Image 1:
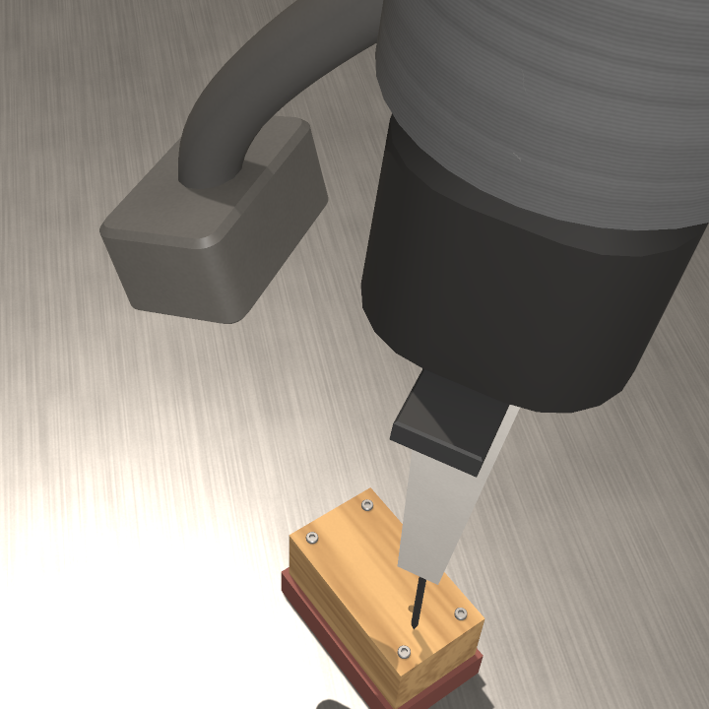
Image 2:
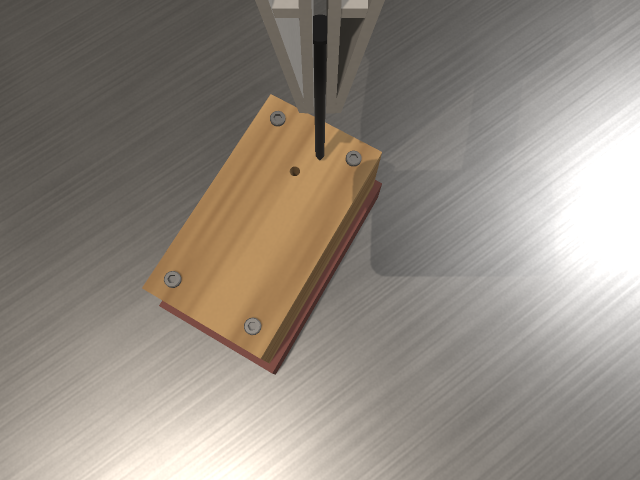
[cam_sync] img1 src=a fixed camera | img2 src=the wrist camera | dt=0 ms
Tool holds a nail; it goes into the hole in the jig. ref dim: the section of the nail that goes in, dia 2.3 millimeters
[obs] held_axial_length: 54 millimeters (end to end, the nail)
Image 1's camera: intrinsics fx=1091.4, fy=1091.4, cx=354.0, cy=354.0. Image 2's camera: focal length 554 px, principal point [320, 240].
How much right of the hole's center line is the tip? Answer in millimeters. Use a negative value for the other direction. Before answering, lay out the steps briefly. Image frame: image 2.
Tip at [319, 160], hole at [294, 171]
Gap along the axis ≈ 0.2 mm
Pushed straight in, it lands at [319, 160]
Its miss has a component of 25.6 px right
Scale that way ≈ 3.89 px/mm
Offset = 25.6 / 3.89 = 6.6 mm
So: 6.6
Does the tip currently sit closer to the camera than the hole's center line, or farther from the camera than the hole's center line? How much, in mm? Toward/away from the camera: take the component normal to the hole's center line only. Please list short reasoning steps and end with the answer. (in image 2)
Image 2: tip at [319, 160], hole at [294, 171]
Image 1: tip at [413, 629], hole at [412, 608]
Let g be the gap along the axis, d the offset away from image 2's camera, and s the offset to the right in image 2
s ≈ 6.6 mm
In image 2 it looks 2.1 mm out along the axis: 0.38 g + 0.92 d - 0.06 s = 2.1
In image 1 it looks -6.0 mm out along the axis: 0.49 g - 0.15 d - 0.86 s = -6.0
Solving: g = 0.2 mm, d = 2.7 mm
So: Farther, 2.7 mm
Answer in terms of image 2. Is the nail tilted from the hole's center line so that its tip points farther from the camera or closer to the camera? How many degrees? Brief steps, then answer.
Tip at [319, 160]
50 mm back along its center line: [320, 43]
If it were straight, that would be at [319, 42]
The difference has a component of 0.7 px closer to the camera
At about 5.12 px/mm, that's 0.7 / 5.12 = 0.1 mm
Its upper end leans asin(0.1 / 50) = 0° that way
So: 0 degrees
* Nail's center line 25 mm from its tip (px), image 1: [420, 588]
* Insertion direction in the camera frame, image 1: [-0.05, 0.66, 0.75]
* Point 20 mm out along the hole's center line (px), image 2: [290, 136]
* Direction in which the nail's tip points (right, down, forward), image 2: [0.00, 0.26, 0.97]
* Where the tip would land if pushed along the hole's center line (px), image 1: [413, 629]
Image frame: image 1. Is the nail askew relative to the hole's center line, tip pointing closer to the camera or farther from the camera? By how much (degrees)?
0 degrees
